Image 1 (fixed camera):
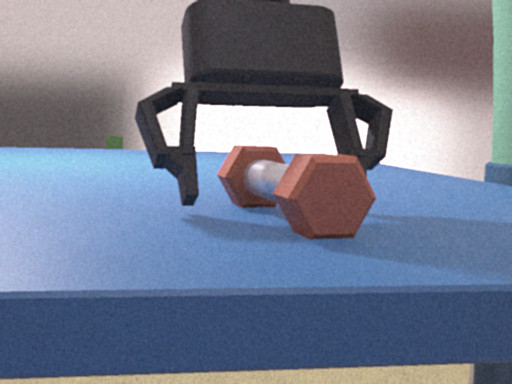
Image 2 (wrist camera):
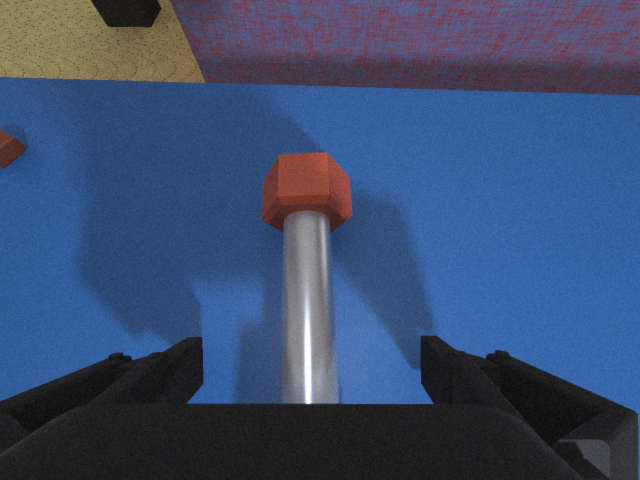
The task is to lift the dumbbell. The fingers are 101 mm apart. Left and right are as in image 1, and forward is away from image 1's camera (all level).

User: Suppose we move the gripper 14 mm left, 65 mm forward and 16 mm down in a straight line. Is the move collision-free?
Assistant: No.
